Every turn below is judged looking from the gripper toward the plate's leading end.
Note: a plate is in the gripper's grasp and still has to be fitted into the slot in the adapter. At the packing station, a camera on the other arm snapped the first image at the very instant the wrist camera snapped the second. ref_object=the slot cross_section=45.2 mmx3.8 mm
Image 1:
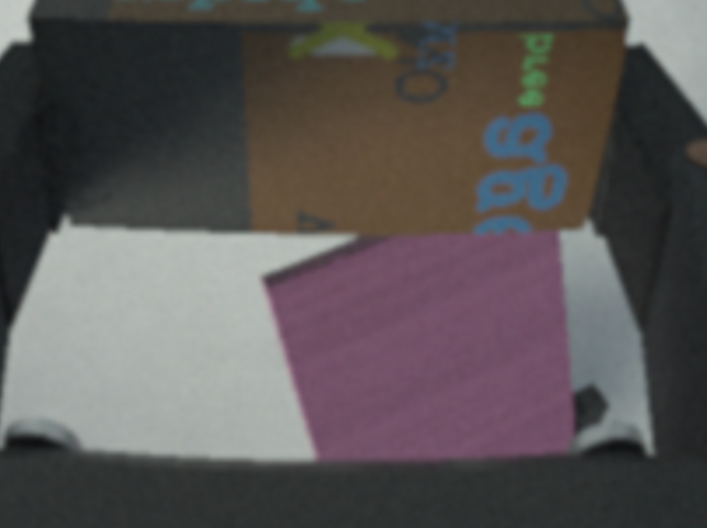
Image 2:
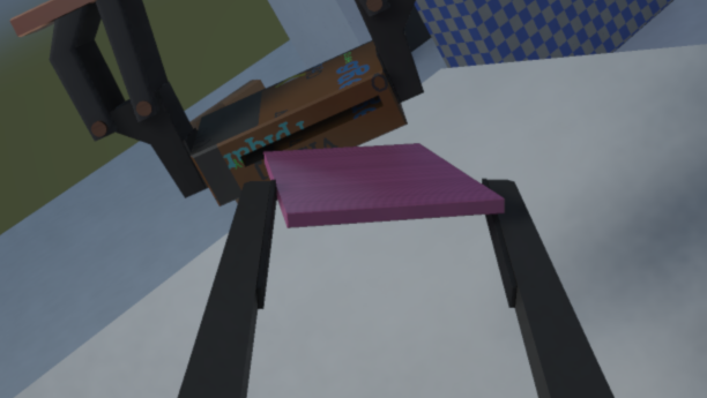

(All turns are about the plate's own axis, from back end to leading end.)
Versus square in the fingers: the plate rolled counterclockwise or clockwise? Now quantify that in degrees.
counterclockwise, 1.5°
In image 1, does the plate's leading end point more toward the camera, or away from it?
toward
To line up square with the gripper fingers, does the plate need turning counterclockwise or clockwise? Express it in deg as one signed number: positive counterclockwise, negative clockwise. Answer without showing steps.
-1.5
